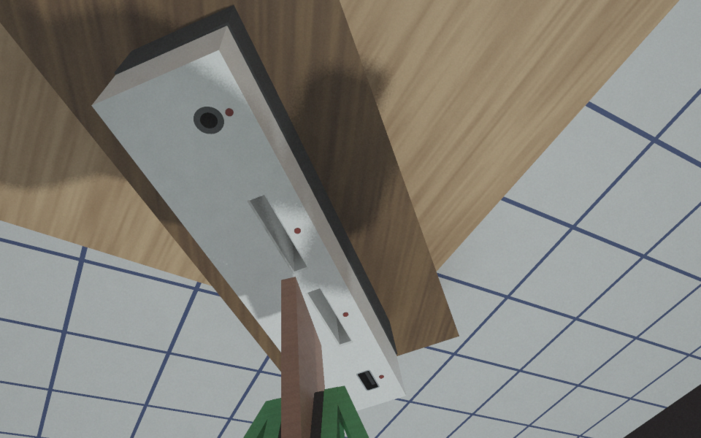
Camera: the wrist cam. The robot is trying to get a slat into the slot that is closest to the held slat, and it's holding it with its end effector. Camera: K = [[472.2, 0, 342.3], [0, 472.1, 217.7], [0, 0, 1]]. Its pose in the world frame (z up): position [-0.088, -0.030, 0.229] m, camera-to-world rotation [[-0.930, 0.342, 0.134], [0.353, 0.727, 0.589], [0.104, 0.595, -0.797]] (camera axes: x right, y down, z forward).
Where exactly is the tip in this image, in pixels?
[302, 314]
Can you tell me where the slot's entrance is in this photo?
[280, 236]
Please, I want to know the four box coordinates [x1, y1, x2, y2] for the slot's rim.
[249, 195, 307, 272]
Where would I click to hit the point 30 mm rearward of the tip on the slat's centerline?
[307, 413]
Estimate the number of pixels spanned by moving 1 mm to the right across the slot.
3.4
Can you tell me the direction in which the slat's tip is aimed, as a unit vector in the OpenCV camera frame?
[-0.10, -0.60, 0.80]
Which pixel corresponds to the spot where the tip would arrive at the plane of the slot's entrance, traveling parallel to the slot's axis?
[300, 267]
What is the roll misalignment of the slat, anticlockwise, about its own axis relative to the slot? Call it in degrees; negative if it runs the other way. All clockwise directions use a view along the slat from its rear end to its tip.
-9.1
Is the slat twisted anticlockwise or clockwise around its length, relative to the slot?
clockwise
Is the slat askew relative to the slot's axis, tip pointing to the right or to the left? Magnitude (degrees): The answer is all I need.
0.0°
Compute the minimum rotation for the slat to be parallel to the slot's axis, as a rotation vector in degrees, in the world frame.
[0, 0, 0]
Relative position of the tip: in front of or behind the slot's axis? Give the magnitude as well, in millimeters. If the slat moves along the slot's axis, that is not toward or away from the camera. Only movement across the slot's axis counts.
behind, 12 mm
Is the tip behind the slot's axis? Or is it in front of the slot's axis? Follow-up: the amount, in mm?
behind, 12 mm
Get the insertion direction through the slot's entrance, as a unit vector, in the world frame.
[0.00, 0.00, -1.00]
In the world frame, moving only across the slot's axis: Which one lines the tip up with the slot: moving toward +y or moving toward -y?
-y
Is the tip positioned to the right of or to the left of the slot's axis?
right
